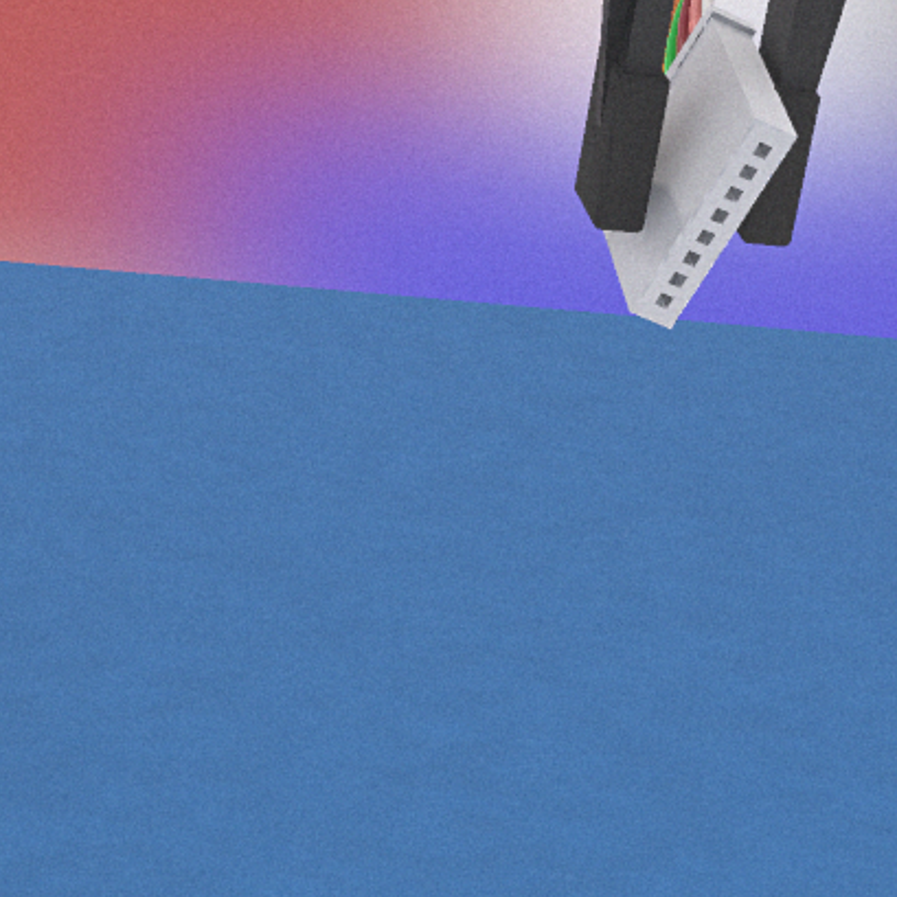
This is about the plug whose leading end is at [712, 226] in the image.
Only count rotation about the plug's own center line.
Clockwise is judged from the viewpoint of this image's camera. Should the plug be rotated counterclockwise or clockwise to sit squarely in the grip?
counterclockwise
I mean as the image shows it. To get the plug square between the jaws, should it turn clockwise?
no
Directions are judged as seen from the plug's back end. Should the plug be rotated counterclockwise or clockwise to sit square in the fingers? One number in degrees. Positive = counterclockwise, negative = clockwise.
-19
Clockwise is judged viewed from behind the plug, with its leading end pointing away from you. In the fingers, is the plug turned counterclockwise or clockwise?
counterclockwise
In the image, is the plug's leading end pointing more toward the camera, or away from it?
toward
